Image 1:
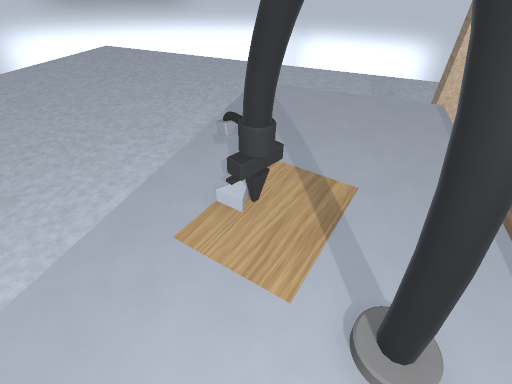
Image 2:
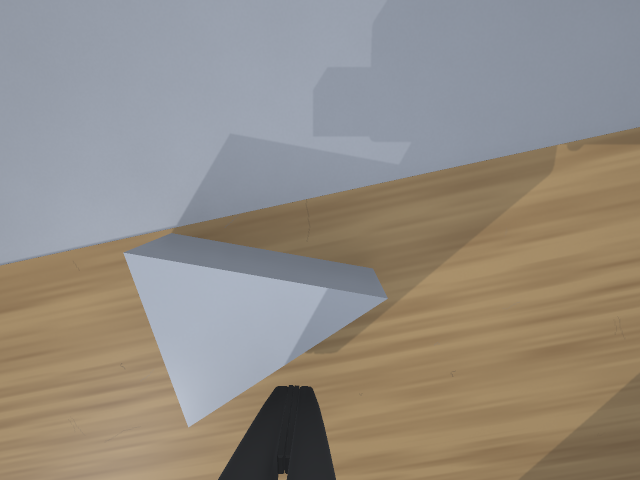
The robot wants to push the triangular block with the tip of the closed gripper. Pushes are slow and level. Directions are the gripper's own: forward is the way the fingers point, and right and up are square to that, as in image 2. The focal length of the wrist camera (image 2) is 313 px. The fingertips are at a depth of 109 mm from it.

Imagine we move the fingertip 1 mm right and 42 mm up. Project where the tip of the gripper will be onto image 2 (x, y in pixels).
[294, 276]

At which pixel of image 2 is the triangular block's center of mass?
[244, 309]

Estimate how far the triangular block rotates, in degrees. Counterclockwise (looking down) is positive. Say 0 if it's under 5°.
32

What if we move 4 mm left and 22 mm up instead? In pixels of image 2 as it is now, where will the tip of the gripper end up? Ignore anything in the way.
[281, 333]

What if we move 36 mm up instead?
[292, 296]
